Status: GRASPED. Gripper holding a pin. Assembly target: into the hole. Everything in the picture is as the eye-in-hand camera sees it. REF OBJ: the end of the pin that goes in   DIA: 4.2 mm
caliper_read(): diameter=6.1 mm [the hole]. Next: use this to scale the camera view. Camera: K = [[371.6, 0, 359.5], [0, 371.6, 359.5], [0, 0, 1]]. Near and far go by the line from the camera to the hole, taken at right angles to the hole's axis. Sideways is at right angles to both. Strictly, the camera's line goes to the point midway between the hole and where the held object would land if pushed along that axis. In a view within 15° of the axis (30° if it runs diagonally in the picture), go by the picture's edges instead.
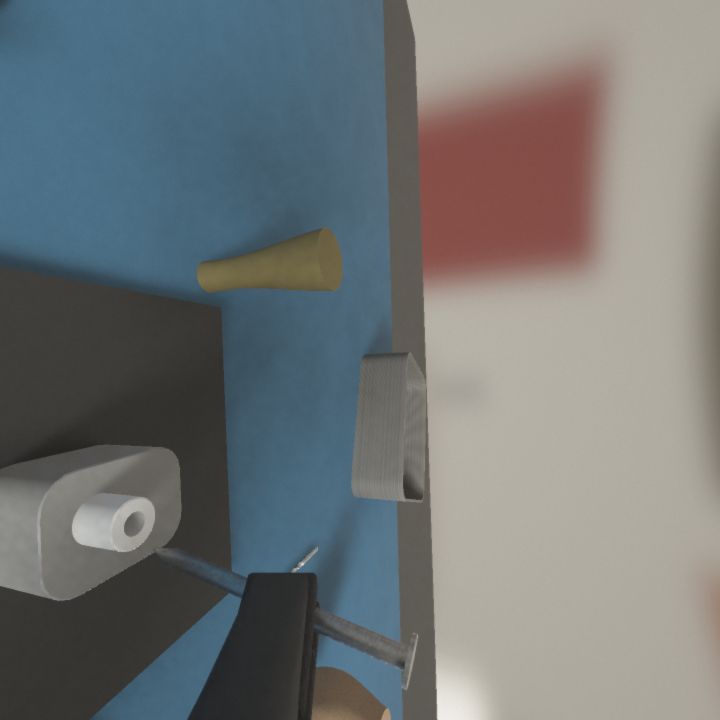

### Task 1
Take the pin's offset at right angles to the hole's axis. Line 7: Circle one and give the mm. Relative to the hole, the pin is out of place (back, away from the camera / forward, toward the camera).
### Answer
Back, away from the camera, 6.8 mm
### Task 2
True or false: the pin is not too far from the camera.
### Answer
False
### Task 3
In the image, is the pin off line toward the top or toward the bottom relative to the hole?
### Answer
Toward the bottom
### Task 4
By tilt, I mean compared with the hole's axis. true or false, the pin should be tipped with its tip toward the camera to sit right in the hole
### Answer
false
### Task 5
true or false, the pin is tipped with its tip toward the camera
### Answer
true
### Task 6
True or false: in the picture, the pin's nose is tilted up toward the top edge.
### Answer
True
